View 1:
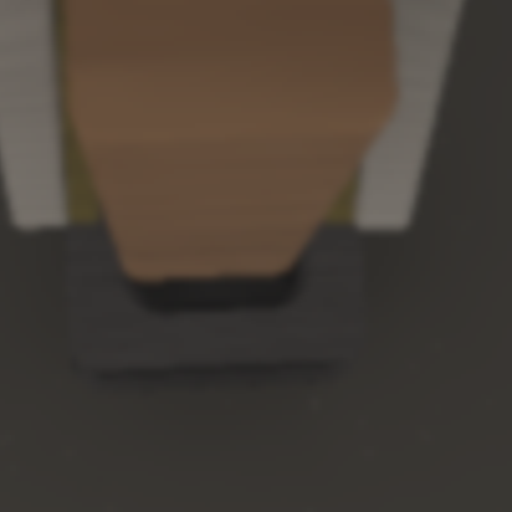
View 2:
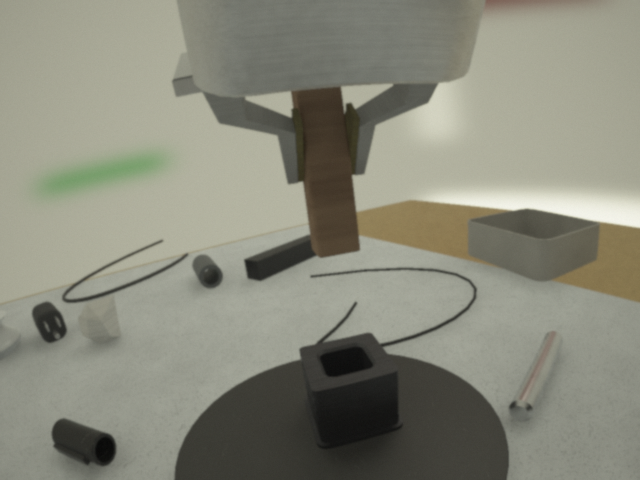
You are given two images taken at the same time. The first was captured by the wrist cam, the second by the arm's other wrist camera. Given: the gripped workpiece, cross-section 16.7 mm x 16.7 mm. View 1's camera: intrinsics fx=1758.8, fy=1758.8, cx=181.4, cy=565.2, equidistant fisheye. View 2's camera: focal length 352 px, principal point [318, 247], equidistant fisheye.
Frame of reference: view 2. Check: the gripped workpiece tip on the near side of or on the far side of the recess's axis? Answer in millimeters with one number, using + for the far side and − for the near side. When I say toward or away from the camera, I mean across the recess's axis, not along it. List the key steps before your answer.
Leading end at [335, 249], recess at [345, 358]
Gap along the axis ≈ 49.3 mm
Pushed straight in, it lands at [347, 354]
Its miss has a component of 4.1 px to the far side
Scale that way ≈ 1.2 px/mm
Offset = 4.1 / 1.2 = 3.4 mm
Final answer: 3.4

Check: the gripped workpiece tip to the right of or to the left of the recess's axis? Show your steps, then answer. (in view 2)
Leading end at [335, 249], recess at [345, 358]
Gap along the axis ≈ 49.3 mm
Pushed straight in, it lands at [347, 354]
Its miss has a component of 2.6 px right
Scale that way ≈ 2.24 px/mm
Offset = 2.6 / 2.24 = 1.2 mm
Final answer: right

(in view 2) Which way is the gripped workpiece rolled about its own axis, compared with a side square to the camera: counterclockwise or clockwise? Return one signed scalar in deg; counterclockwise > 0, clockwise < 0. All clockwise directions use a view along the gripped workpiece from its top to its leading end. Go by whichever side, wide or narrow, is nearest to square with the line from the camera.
12

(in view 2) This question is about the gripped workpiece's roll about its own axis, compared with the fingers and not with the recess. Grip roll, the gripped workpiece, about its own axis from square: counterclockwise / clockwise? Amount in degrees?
counterclockwise, 3 deg

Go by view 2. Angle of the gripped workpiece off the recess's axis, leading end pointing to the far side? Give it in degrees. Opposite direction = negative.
0
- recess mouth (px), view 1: [213, 218]
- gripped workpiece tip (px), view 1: [205, 190]
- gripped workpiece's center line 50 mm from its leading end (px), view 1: [215, 92]
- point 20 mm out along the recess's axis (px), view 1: [216, 197]
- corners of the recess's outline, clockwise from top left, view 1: [125, 140], [292, 132], [301, 297], [133, 305]
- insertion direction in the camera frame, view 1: [0.00, -0.08, 1.00]
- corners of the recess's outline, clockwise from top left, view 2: [317, 352], [360, 342], [375, 365], [327, 377]
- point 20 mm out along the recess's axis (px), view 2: [340, 319]
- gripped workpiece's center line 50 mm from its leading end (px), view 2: [319, 123]
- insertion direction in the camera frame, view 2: [0.13, 0.96, 0.26]
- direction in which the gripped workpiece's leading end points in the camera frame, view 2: [0.13, 0.96, 0.26]
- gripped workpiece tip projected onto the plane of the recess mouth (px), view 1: [199, 243]
